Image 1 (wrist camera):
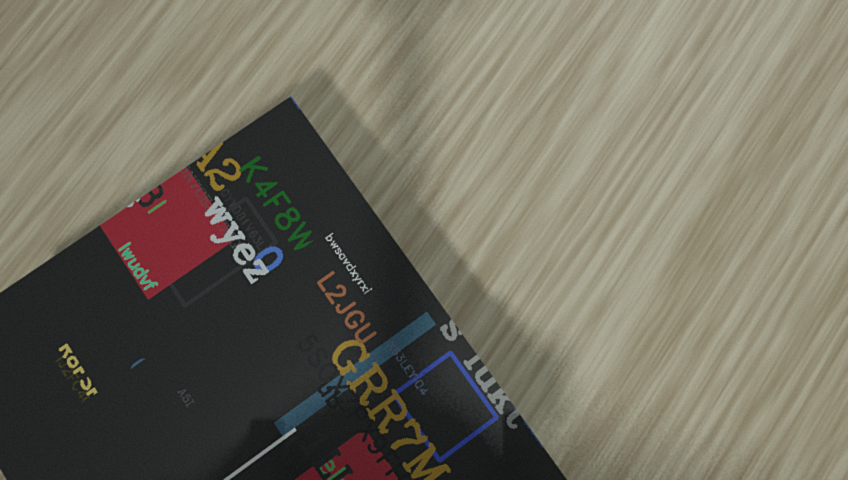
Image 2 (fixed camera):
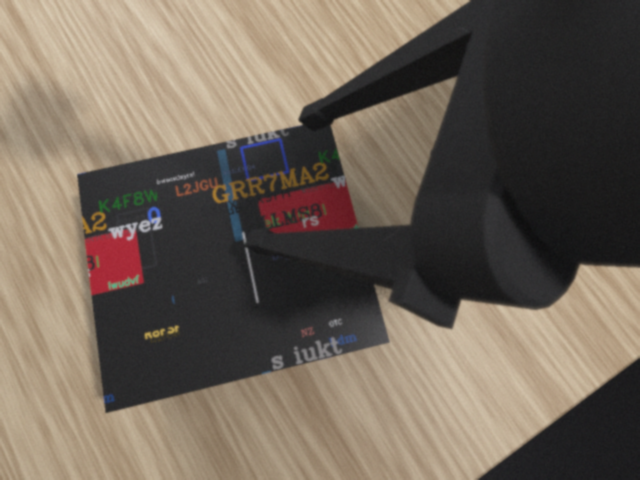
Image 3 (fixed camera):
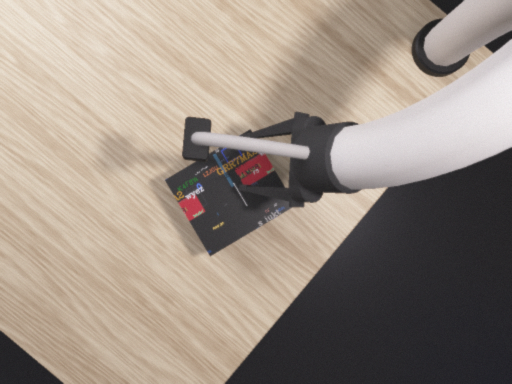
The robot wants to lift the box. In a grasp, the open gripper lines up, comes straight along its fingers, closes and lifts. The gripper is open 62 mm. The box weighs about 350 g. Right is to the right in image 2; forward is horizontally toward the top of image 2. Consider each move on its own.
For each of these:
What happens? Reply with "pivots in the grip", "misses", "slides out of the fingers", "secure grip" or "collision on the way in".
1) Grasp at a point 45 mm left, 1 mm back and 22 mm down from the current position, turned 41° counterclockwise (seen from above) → collision on the way in
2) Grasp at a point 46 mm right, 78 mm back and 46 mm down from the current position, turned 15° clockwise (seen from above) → slides out of the fingers
